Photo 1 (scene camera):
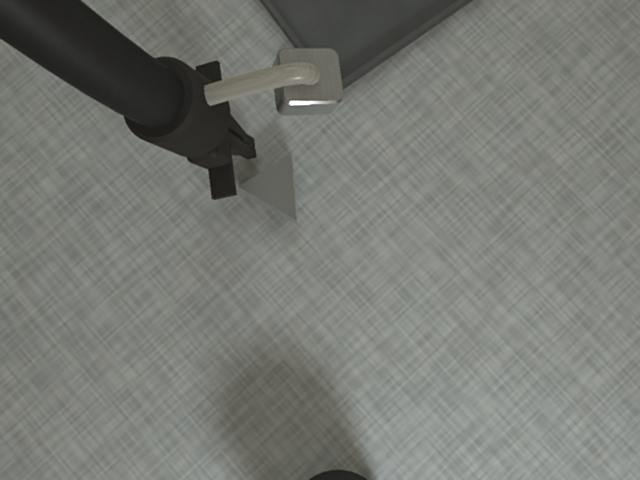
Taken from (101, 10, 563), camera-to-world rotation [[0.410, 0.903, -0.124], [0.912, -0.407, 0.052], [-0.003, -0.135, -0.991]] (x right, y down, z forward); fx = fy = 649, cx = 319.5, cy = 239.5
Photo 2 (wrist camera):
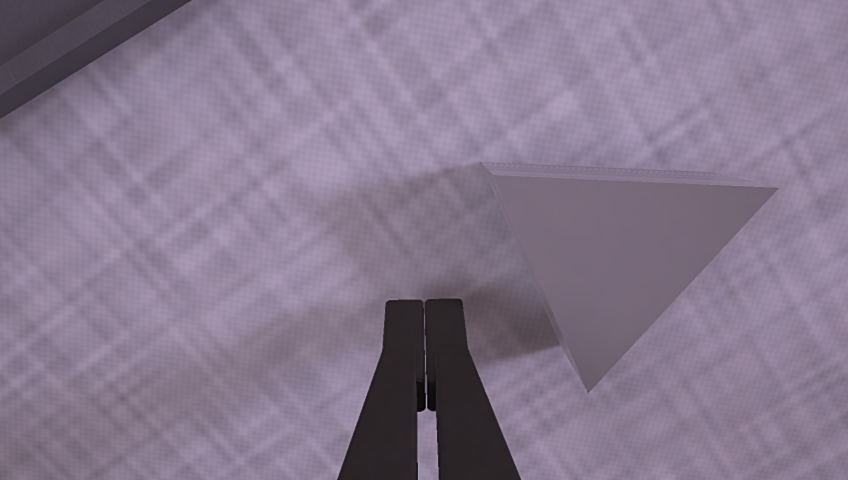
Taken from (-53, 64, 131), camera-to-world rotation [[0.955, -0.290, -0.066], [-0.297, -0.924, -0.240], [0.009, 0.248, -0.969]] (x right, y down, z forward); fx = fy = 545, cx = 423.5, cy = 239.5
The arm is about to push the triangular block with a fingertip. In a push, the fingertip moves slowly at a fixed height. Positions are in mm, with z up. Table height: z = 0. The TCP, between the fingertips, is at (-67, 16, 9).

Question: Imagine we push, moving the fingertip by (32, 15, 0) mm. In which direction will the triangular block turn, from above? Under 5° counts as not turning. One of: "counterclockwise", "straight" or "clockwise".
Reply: clockwise

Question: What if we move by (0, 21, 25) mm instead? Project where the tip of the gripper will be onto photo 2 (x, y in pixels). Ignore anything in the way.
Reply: (392, 266)

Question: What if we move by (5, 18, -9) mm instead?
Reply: (423, 229)

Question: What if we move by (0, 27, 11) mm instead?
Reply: (386, 217)

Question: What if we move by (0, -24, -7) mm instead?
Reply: (451, 385)

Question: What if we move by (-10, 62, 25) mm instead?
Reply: (259, 57)

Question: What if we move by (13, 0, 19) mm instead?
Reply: (485, 330)
